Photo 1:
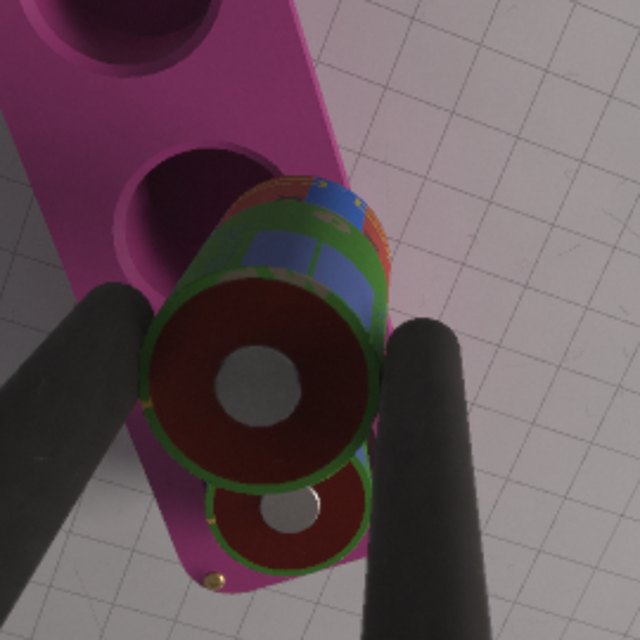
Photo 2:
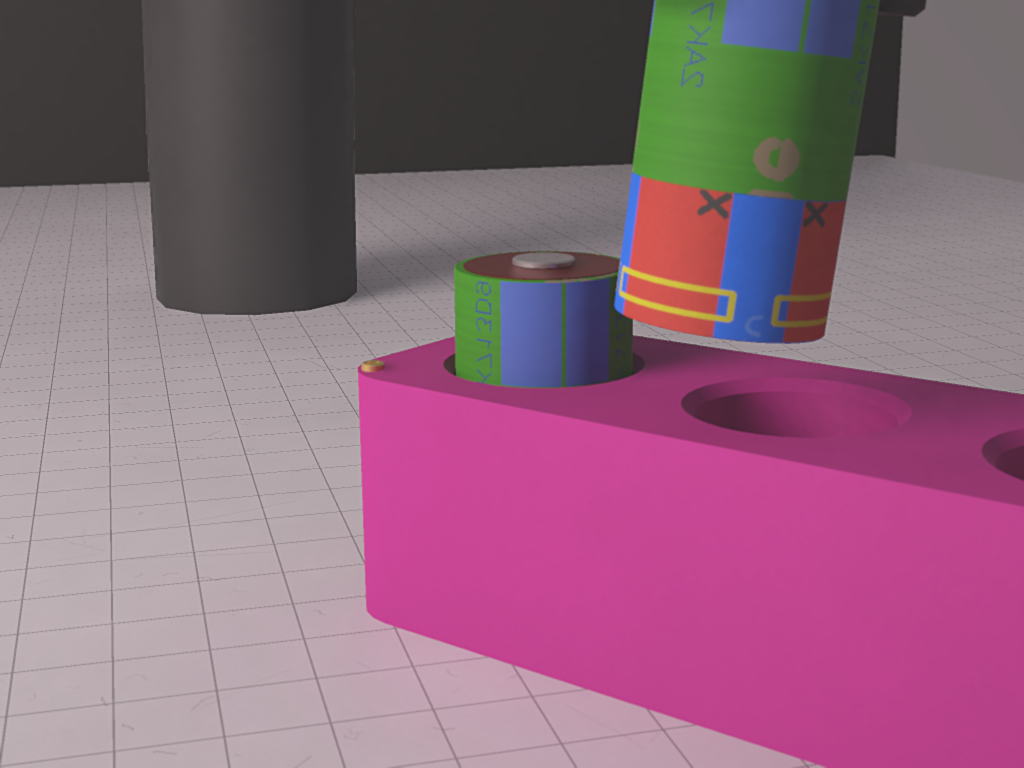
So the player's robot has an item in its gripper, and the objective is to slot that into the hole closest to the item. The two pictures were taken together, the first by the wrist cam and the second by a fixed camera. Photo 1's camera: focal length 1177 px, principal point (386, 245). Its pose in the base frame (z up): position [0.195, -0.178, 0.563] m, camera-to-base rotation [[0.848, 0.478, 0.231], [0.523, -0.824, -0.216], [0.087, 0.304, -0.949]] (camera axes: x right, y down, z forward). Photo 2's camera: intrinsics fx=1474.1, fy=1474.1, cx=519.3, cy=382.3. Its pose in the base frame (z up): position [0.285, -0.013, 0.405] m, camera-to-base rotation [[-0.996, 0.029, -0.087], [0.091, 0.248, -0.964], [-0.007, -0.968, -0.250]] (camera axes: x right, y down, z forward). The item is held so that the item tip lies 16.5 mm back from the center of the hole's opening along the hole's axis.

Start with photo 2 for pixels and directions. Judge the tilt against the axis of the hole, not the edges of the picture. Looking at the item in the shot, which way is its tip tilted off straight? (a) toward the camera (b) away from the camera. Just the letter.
a
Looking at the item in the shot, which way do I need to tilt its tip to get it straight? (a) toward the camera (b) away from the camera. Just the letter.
b
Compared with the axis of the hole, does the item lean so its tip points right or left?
left
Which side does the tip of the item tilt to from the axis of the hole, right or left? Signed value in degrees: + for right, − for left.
-7
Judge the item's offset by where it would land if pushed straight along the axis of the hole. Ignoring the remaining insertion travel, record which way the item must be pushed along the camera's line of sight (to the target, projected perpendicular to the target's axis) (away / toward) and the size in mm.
Away, 12.0 mm
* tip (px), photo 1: (301, 262)
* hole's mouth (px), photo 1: (210, 234)
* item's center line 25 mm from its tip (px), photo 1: (287, 303)
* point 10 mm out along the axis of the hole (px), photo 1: (207, 249)
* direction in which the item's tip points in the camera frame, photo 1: [0.02, -0.25, 0.97]
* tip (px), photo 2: (718, 321)
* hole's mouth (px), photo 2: (794, 405)
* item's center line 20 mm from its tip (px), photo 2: (737, 194)
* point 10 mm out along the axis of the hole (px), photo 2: (797, 346)
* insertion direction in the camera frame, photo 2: [0.01, 0.97, 0.25]
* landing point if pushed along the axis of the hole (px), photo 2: (715, 422)
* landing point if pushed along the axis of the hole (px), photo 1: (299, 235)
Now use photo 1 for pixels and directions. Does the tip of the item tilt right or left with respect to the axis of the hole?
right
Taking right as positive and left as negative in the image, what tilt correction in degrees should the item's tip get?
-7°
